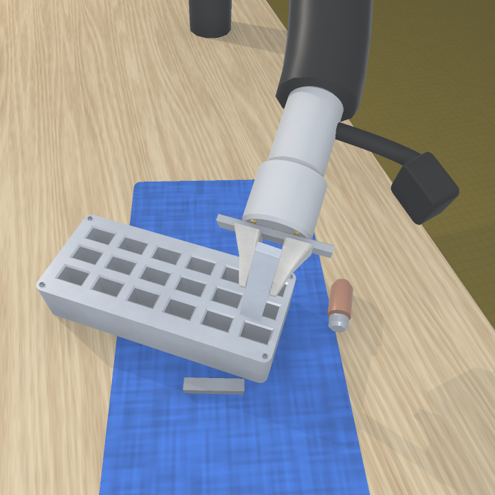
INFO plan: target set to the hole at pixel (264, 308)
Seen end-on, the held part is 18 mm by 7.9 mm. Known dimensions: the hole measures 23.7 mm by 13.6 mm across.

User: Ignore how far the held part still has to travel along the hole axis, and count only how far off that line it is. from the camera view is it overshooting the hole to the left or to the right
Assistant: to the left
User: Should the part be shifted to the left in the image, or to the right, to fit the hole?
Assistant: It should be shifted to the right.
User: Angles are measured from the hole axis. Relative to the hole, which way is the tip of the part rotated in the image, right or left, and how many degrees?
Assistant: Left, 5 degrees
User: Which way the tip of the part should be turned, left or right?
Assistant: It should be turned to the right.
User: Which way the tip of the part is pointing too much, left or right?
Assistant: It points too much to the left.
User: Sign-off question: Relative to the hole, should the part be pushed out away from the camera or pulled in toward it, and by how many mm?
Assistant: Out away from the camera, 12.5 mm
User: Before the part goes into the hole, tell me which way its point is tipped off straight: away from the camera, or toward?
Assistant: Toward
